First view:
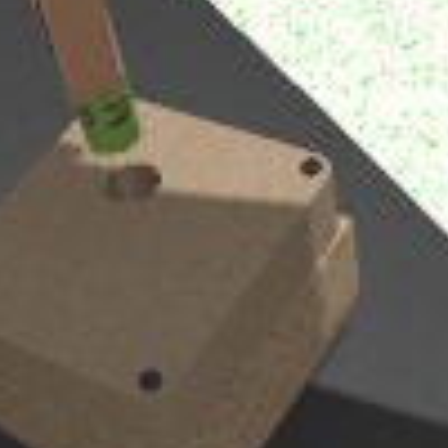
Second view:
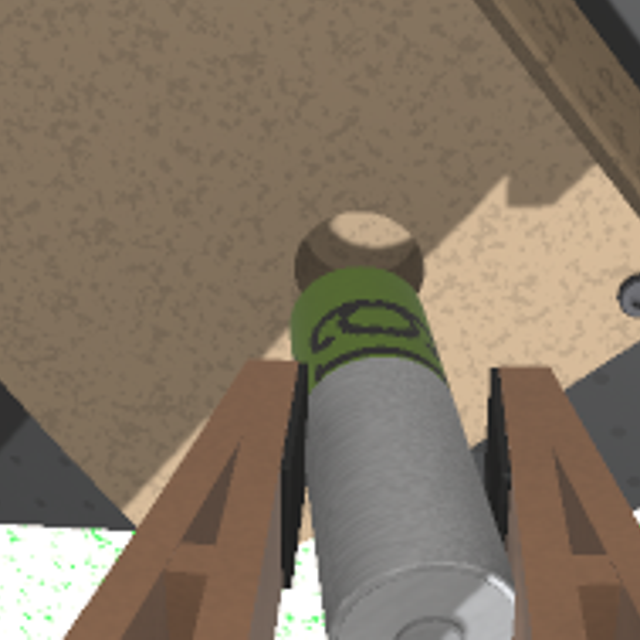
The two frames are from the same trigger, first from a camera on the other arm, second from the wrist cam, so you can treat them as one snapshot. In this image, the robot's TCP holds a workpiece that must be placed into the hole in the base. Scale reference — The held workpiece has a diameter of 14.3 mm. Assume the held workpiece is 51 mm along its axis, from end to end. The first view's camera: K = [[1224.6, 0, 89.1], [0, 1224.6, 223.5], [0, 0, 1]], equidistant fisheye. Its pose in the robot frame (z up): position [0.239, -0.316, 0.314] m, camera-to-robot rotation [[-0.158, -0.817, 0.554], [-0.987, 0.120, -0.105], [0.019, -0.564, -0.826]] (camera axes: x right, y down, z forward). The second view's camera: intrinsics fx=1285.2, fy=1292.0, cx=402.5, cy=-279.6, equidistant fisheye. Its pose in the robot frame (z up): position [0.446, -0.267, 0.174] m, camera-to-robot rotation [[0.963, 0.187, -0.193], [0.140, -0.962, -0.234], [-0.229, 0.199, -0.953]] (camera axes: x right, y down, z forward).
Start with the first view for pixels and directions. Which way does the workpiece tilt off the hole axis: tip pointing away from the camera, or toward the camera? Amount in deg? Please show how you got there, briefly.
Tip at x=114, y=139
10 mm back along its center line: x=105, y=107
If it were straight, that would be at x=106, y=110
The difference has a component of 3.0 px away from the camera
At about 2.51 px/mm, that's 3.0 / 2.51 = 1.2 mm
Its rear end leans asin(1.2 / 10) = 7° that way, so its tip points toward the camera
=> toward, 7°
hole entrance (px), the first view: x=132, y=182
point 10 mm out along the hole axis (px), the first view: x=124, y=155
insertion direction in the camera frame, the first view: [0.23, 0.68, 0.69]
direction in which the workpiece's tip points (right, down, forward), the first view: [0.25, 0.76, 0.60]
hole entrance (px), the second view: x=359, y=270
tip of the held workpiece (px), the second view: x=357, y=324
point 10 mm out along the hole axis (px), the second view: x=357, y=309
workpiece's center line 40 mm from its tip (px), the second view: x=409, y=556
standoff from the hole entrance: 16.2 mm
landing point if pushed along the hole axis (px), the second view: x=360, y=260
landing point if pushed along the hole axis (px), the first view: x=127, y=184
